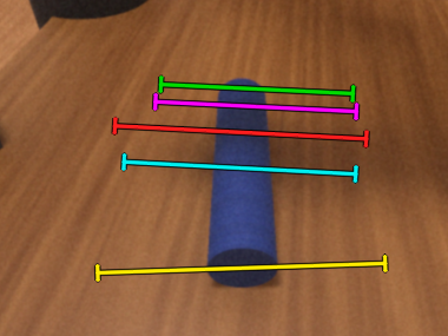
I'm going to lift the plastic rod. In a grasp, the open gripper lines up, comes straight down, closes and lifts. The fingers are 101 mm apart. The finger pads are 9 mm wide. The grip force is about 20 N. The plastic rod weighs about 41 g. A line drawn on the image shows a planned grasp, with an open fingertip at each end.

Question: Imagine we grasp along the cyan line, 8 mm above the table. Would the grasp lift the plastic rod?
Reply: Yes.
